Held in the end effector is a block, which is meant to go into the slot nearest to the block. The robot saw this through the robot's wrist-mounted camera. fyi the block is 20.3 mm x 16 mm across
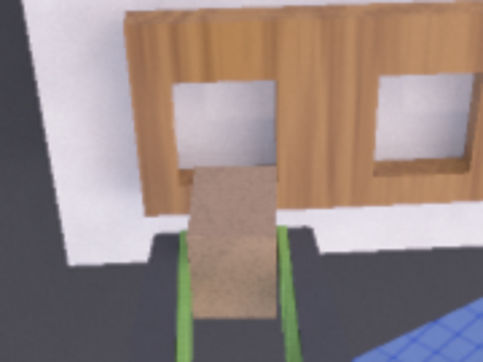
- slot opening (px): [226, 134]
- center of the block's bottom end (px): [237, 205]
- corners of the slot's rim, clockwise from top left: [170, 84], [277, 80], [277, 181], [178, 186]
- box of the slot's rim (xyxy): [170, 80, 277, 186]
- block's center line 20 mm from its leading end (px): [233, 272]
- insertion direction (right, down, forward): [-0.08, -0.56, 0.82]
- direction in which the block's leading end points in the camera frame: [-0.01, -0.58, 0.82]
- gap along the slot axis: 26 mm
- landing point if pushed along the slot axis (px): [233, 134]
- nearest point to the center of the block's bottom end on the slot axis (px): [228, 205]
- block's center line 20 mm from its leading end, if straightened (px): [240, 271]
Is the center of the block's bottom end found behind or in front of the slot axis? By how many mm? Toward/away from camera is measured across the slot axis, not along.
0 mm
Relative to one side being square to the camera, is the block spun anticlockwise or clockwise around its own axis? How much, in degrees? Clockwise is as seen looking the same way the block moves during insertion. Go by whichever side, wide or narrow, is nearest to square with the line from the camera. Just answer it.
anticlockwise, 4 degrees
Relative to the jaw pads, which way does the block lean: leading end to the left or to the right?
right
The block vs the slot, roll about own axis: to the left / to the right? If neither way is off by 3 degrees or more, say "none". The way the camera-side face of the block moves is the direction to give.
none
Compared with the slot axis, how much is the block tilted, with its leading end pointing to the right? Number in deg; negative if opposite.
4
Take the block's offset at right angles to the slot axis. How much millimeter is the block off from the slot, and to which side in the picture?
2 mm to the right
